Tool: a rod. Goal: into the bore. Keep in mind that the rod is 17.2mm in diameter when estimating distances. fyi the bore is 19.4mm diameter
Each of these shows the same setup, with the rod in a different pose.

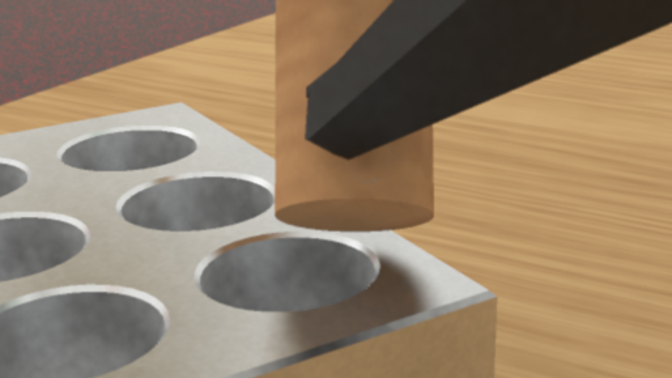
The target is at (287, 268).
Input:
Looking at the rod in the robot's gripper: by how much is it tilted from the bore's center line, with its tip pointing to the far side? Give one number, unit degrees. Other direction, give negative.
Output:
-35
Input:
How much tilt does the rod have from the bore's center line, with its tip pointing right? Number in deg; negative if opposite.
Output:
-3
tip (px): (354, 216)
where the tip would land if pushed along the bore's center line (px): (356, 267)
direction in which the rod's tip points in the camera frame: [0.01, 1.00, -0.10]

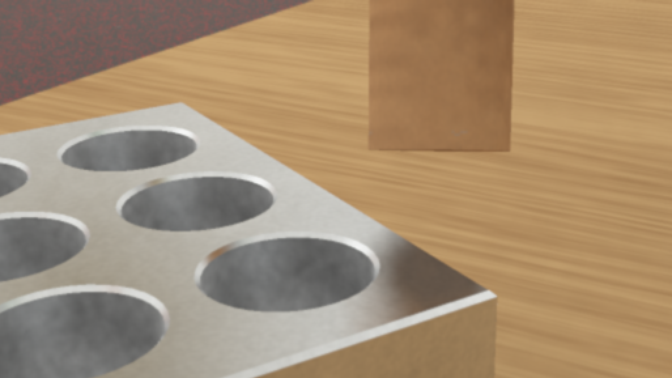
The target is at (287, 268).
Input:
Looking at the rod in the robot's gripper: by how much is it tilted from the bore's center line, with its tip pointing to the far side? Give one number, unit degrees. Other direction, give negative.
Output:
-20
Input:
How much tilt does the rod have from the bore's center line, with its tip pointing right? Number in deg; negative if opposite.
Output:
-2
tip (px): (439, 150)
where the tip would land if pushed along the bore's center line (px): (438, 210)
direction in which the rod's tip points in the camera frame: [-0.01, 0.99, 0.16]

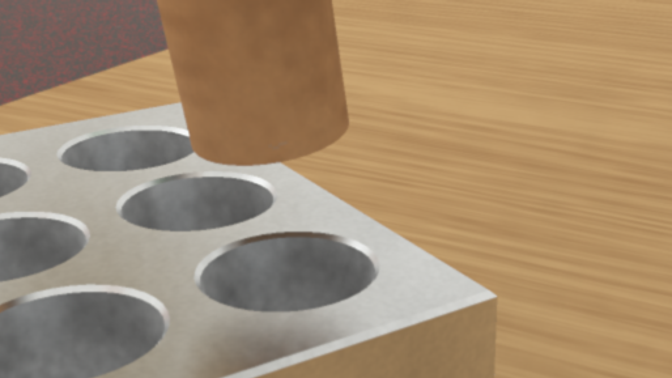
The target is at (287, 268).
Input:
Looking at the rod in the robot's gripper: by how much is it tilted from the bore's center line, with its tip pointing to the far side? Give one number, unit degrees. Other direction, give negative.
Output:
+4
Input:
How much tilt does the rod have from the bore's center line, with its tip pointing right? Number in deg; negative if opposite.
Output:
+6
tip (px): (270, 131)
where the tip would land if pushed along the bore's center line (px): (280, 249)
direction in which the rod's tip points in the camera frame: [0.10, 0.83, 0.55]

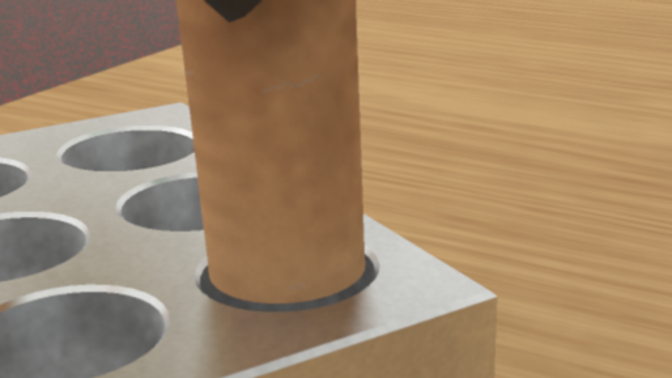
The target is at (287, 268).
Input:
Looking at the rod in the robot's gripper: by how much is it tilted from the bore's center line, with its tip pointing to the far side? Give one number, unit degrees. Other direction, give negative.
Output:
0
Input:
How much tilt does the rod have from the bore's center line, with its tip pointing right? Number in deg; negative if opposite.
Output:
0
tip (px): (287, 267)
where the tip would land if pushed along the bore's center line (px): (287, 268)
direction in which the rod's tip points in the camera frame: [0.01, 0.87, 0.49]

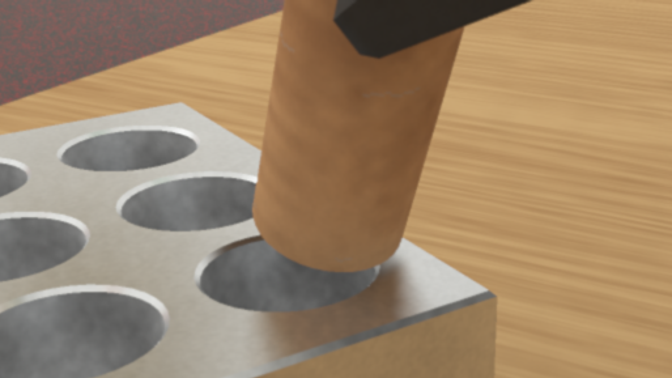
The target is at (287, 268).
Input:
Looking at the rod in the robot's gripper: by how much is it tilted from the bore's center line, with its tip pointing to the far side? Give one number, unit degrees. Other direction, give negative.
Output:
+18
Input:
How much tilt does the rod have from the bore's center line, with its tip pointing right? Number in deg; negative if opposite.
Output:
-12
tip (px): (328, 219)
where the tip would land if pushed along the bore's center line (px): (330, 250)
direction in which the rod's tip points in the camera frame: [-0.23, 0.68, 0.69]

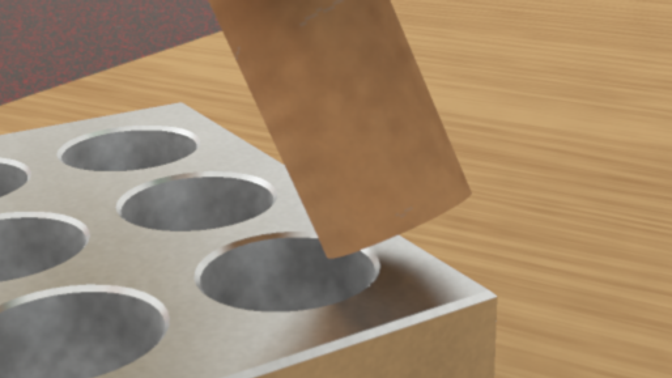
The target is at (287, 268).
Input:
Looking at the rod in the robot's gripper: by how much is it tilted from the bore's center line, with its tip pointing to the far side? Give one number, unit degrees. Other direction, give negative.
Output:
-18
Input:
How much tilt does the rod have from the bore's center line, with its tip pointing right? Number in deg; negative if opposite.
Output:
+22
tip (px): (399, 224)
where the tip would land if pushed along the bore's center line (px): (399, 266)
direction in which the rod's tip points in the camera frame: [0.40, 0.89, 0.21]

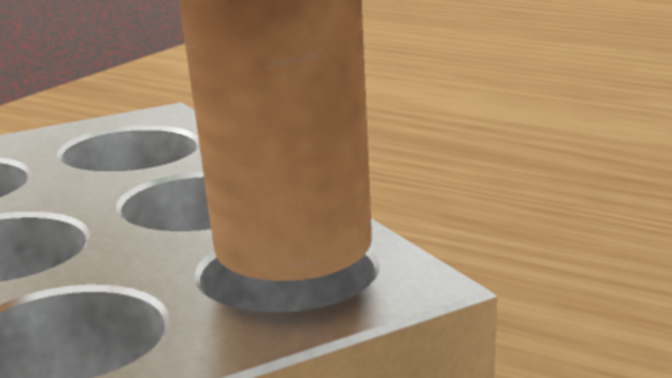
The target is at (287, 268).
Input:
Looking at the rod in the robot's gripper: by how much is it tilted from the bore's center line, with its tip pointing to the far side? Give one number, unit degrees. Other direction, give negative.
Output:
+4
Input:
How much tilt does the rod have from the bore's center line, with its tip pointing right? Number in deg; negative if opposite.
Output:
+1
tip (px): (293, 241)
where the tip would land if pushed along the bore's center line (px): (295, 268)
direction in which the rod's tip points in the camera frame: [0.02, 0.84, 0.55]
